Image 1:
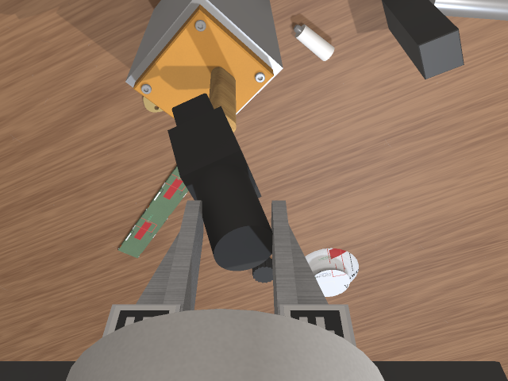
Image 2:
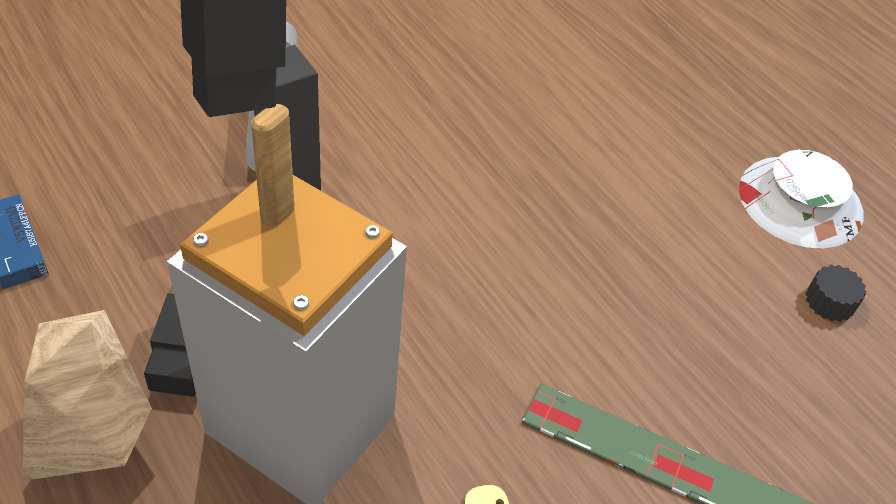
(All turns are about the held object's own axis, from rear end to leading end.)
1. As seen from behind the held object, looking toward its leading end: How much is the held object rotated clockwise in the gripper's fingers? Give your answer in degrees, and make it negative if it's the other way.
-18
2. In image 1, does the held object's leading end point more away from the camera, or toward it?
away
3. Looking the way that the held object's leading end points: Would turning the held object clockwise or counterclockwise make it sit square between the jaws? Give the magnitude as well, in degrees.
clockwise, 18 degrees
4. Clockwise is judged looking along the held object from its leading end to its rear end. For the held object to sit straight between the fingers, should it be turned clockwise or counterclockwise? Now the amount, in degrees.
counterclockwise, 18 degrees
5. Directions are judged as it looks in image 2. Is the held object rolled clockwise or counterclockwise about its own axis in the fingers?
counterclockwise
